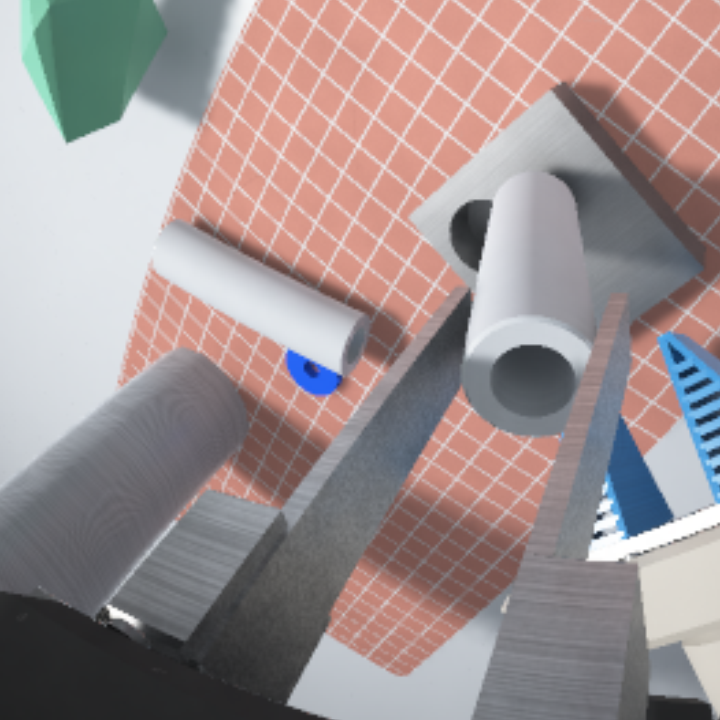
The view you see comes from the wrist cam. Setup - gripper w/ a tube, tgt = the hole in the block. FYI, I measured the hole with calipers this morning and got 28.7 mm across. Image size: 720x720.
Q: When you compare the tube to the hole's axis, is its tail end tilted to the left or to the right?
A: right
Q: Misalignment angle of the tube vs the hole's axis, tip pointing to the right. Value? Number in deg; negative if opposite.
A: -14
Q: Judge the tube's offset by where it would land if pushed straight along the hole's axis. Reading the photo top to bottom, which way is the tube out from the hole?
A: Toward the top
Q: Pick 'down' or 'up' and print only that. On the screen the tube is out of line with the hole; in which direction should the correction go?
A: down
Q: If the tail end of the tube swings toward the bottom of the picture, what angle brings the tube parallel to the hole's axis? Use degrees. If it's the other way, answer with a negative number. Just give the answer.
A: 0
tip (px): (534, 212)
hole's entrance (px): (486, 237)
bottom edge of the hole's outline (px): (490, 274)
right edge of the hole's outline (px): (524, 238)
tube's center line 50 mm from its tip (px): (533, 271)
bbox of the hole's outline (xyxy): [449, 199, 524, 274]
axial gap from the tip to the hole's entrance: 0.9 cm
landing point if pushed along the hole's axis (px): (541, 204)
